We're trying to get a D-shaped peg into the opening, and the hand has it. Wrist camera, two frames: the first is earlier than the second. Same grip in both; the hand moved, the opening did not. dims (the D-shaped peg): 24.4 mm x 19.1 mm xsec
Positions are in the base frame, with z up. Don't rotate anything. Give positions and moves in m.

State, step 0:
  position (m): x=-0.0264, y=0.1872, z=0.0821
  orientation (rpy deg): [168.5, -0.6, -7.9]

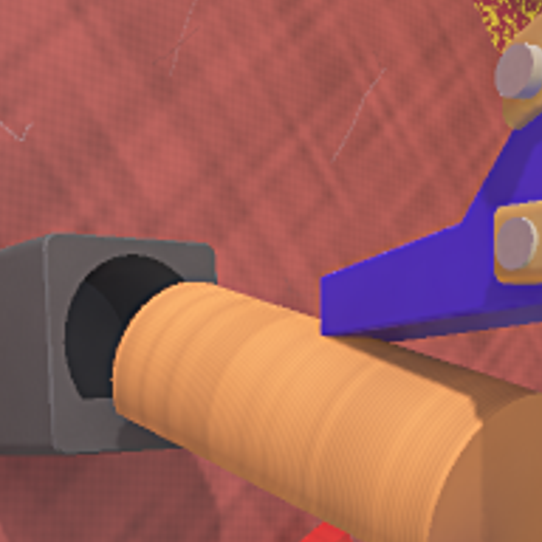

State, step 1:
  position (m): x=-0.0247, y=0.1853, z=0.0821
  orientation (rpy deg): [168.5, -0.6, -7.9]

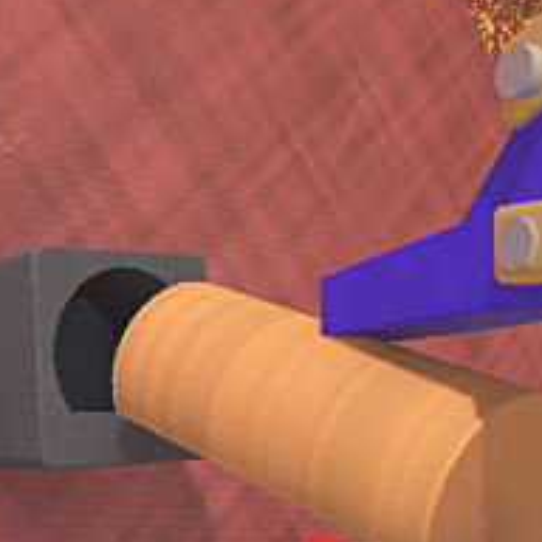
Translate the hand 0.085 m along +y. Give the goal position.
x=-0.0247, y=0.2703, z=0.0821

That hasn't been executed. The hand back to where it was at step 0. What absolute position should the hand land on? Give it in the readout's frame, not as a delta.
x=-0.0264, y=0.1872, z=0.0821
